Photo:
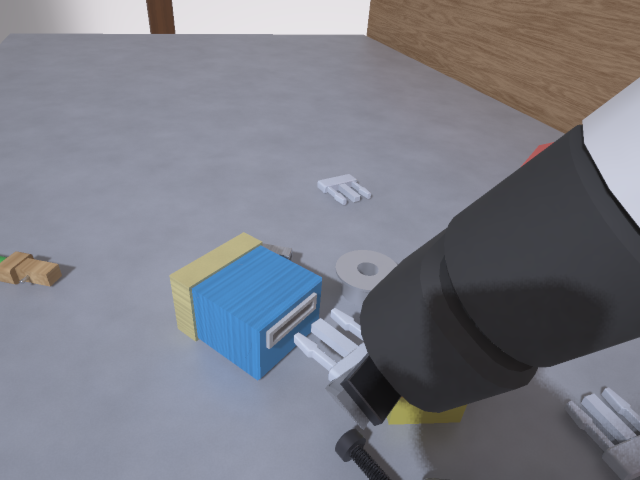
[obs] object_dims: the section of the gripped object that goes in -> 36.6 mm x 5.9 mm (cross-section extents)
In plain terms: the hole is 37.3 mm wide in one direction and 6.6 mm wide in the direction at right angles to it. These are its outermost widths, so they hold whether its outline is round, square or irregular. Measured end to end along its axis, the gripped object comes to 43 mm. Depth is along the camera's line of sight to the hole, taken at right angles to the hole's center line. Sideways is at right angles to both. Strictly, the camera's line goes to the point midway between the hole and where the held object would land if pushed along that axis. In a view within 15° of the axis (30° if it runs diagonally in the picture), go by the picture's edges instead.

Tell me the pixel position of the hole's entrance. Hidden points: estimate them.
(294, 320)
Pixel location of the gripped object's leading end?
(315, 324)
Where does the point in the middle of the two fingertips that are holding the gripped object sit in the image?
(360, 361)
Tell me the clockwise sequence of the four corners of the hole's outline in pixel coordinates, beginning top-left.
(272, 334), (314, 299), (313, 307), (272, 343)
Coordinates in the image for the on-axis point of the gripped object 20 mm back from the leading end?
(341, 344)
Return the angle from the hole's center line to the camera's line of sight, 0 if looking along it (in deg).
64
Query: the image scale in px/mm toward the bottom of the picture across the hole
1.8
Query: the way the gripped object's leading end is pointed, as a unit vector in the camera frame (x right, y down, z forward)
[-0.71, -0.44, 0.55]
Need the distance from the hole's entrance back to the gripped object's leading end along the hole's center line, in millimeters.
13.3
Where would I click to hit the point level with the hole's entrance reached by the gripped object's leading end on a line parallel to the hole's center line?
(297, 313)
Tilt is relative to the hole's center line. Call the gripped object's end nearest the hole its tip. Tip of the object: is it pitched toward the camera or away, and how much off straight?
Away, 5°
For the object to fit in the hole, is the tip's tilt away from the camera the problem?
Yes
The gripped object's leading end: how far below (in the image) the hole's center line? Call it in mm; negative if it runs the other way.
-4.1
